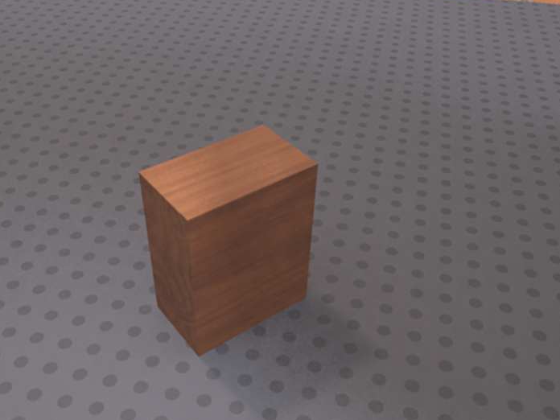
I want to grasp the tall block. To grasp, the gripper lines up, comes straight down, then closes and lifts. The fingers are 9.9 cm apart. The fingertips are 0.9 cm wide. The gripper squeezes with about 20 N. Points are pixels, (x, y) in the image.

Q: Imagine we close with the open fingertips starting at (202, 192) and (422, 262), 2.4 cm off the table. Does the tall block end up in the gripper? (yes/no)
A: no
